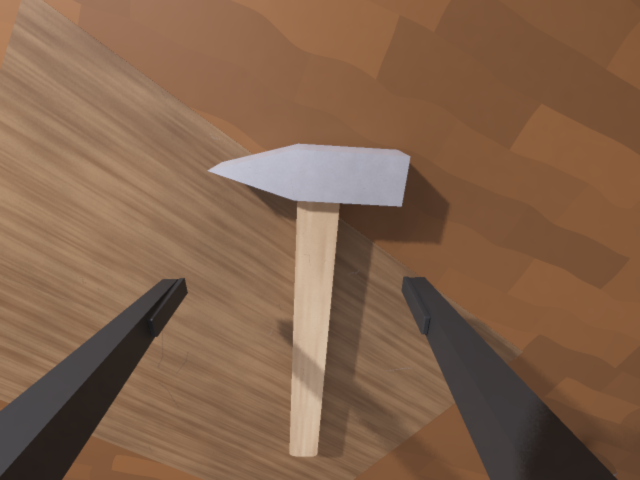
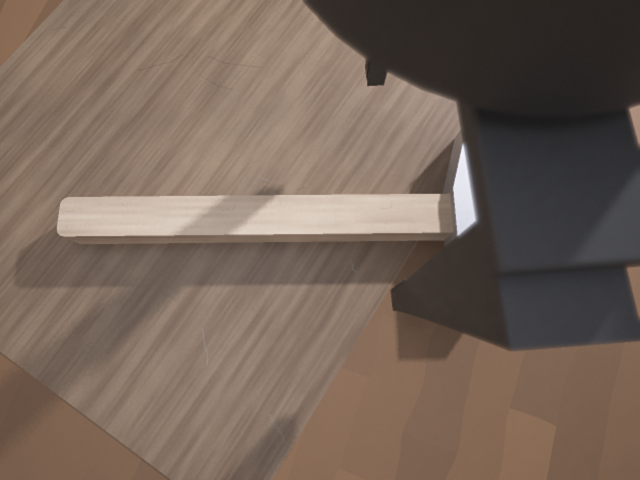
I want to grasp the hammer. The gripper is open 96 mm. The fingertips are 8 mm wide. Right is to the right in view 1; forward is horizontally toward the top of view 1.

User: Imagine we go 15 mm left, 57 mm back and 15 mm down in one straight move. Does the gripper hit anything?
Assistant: No
